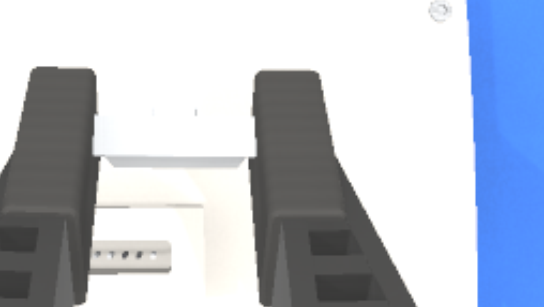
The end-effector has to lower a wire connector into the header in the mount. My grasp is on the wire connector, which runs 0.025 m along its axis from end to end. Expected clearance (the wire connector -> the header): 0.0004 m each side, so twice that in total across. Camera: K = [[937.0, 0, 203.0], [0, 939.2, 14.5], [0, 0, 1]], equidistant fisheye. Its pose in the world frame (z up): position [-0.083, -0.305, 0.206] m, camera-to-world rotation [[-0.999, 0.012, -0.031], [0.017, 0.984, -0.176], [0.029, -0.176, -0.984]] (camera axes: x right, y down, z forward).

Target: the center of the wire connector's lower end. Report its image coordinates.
[175, 153]
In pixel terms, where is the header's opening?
[108, 257]
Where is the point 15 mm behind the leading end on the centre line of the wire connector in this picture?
[175, 143]
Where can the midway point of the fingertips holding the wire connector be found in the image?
[174, 117]
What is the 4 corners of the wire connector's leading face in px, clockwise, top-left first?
[113, 136], [238, 138], [238, 168], [112, 167]
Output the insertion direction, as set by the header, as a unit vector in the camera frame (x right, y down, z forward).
[-0.03, 0.18, 0.98]
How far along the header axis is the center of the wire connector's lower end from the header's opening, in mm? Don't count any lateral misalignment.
Unclear from nearly end-on: probably 3 to 20 mm. A look from the side would help.
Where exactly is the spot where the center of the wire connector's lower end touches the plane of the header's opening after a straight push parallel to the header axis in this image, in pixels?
[175, 154]
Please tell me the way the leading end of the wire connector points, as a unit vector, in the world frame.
[-0.01, 0.06, -1.00]
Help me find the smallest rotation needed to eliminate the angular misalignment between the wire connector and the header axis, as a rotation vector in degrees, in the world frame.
[-4, 0, 0]
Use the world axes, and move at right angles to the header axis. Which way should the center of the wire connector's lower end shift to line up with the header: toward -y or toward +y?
+y
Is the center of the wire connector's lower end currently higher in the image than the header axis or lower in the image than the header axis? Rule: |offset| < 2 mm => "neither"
Higher
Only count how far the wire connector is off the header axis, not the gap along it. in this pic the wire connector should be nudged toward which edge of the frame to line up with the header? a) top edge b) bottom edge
b
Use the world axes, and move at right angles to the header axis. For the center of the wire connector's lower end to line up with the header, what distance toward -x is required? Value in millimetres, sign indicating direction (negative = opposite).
-12
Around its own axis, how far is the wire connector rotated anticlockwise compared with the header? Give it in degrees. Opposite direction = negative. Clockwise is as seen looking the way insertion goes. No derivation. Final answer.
-1
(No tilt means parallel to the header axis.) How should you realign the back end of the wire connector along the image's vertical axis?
Tilt it down
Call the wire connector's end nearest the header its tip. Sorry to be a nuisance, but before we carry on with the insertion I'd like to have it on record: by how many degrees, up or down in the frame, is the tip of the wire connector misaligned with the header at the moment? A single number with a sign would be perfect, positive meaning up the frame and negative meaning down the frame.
-4°
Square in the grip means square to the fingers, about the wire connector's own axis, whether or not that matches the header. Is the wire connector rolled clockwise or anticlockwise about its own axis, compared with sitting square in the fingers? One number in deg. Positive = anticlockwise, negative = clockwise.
0
